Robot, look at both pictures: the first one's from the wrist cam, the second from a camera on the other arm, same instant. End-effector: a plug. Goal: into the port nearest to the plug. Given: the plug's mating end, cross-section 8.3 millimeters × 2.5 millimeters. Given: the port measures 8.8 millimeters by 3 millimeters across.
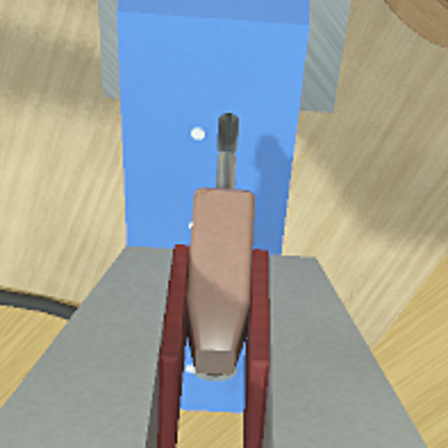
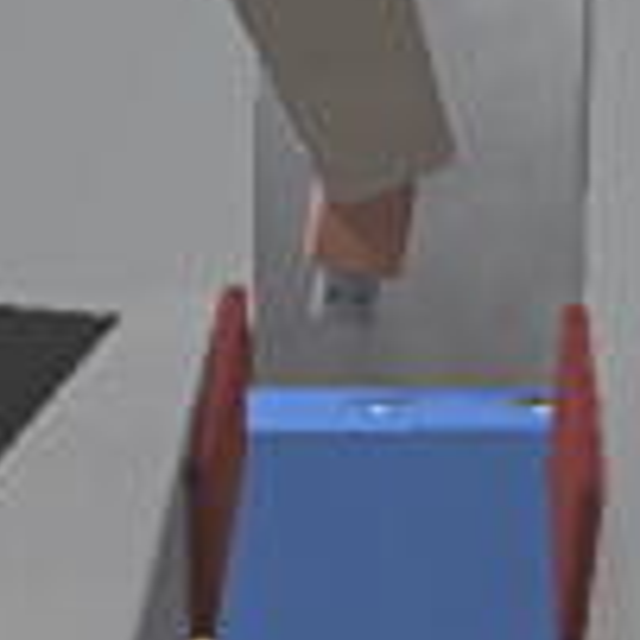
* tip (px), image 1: (226, 166)
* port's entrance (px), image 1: (228, 134)
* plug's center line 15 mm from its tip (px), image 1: (220, 263)
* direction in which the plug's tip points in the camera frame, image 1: [0.02, -0.89, 0.45]
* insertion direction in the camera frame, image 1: [0.01, -0.80, 0.60]
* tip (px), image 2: (341, 322)
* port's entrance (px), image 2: (378, 404)
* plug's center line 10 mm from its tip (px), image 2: (355, 245)
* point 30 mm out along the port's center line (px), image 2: (382, 172)
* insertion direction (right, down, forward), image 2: [-0.03, 0.98, 0.17]
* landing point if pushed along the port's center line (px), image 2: (340, 404)
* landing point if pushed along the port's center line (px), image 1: (229, 110)

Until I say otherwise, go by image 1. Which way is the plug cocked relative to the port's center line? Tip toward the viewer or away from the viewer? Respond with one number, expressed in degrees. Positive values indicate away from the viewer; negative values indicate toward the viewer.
-9.8

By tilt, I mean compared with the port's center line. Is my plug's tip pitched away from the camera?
No.

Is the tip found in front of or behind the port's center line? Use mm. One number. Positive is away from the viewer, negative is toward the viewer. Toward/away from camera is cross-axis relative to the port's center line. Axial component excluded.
-4.9

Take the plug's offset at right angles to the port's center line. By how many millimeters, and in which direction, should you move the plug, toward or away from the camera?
4.9 mm away from the camera
